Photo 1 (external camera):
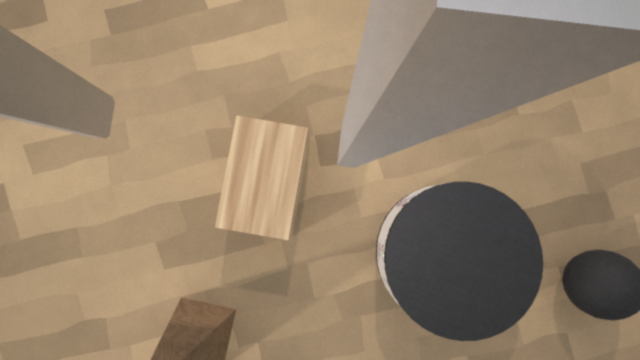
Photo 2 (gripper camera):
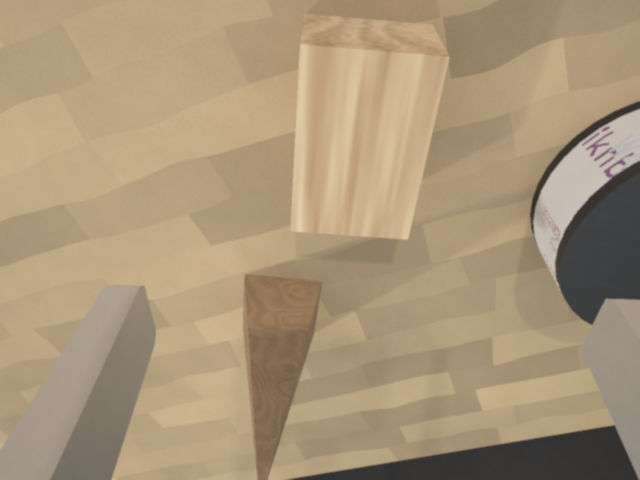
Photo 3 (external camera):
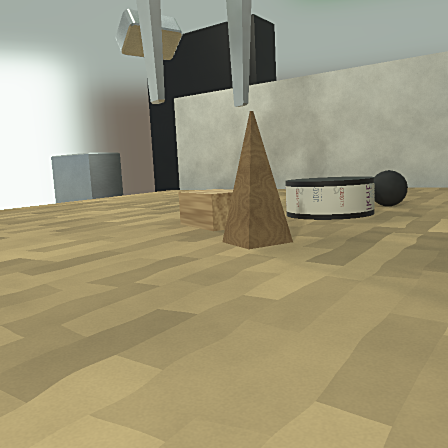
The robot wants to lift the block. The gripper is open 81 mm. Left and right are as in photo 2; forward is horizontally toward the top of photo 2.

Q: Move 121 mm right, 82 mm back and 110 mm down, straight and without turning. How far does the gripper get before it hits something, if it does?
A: About 123 mm

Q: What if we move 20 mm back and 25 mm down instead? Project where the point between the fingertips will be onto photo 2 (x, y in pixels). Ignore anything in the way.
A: [360, 298]

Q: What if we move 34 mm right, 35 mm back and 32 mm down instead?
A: [481, 323]

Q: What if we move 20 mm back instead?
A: [366, 382]

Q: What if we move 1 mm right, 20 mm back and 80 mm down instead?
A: [356, 179]

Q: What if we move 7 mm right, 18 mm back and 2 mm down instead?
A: [401, 371]

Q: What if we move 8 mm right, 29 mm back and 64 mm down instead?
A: [378, 233]

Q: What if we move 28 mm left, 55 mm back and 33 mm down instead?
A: [259, 364]
